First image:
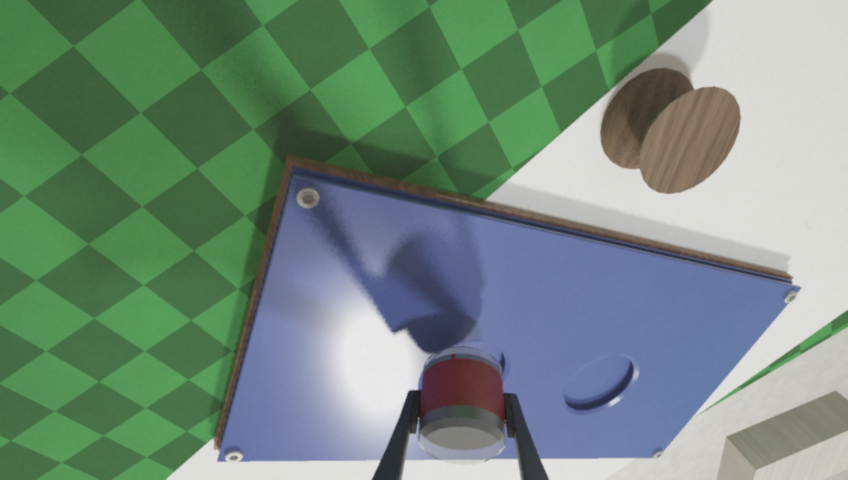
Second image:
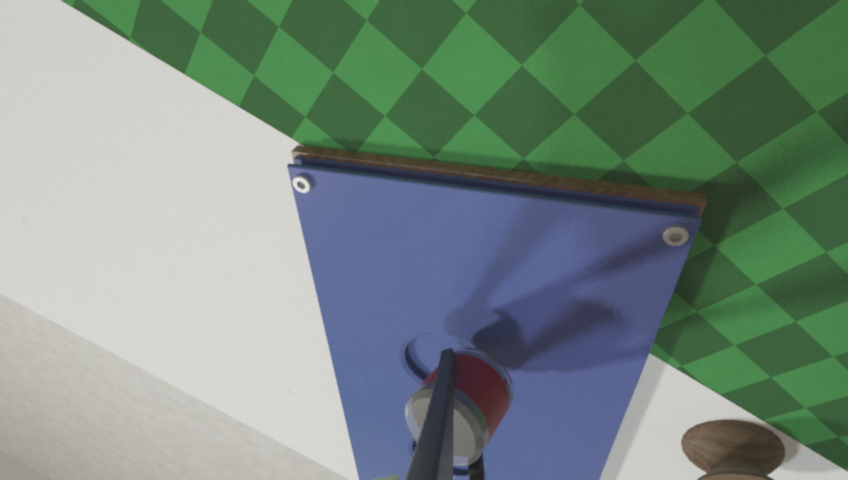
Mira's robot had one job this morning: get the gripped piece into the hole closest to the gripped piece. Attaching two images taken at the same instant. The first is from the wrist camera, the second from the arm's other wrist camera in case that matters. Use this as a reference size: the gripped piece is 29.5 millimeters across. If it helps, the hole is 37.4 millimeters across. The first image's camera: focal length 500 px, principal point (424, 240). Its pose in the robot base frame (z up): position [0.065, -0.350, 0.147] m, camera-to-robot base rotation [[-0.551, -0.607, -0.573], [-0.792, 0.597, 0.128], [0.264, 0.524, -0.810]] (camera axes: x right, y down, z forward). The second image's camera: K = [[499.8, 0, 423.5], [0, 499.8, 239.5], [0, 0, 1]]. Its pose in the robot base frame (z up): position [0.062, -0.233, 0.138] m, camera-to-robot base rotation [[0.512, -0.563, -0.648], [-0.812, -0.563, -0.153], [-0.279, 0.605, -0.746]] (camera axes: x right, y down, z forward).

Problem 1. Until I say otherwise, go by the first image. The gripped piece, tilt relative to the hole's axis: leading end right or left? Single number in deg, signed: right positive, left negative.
21
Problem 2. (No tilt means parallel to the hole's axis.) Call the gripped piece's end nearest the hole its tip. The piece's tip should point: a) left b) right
a
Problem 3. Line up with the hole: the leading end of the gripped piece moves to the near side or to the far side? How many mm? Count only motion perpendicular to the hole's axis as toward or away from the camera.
20.5 mm to the far side
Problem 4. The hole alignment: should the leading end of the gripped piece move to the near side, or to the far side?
far side
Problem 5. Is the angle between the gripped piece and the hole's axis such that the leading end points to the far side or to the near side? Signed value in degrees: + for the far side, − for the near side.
-1
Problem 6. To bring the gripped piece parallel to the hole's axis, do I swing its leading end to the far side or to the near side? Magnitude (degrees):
1° to the far side
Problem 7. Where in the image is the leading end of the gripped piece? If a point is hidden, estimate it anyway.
(462, 367)
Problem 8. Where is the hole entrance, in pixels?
(465, 376)
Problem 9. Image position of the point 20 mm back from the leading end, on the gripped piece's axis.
(461, 415)
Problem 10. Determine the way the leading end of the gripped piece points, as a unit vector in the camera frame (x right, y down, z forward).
[0.07, -0.65, 0.76]
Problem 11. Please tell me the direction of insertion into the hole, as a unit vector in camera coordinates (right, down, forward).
[-0.26, -0.52, 0.81]
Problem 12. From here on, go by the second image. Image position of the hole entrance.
(445, 366)
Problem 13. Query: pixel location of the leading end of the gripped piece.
(479, 379)
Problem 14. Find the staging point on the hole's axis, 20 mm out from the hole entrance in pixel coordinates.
(433, 407)
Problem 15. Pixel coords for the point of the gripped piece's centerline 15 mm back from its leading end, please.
(461, 402)
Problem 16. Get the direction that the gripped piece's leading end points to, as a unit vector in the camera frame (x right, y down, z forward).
[0.50, -0.33, 0.80]
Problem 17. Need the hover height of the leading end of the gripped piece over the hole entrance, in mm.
11.8
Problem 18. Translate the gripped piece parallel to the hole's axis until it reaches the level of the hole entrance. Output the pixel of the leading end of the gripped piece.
(485, 355)
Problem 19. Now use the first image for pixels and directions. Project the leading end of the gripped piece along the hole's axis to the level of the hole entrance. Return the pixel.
(452, 345)
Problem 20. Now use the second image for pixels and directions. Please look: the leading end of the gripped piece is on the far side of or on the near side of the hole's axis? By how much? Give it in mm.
15.0 mm to the near side
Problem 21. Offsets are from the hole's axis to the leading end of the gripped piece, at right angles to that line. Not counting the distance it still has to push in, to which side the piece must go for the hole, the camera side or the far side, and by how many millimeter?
To the far side, 15.0 mm.
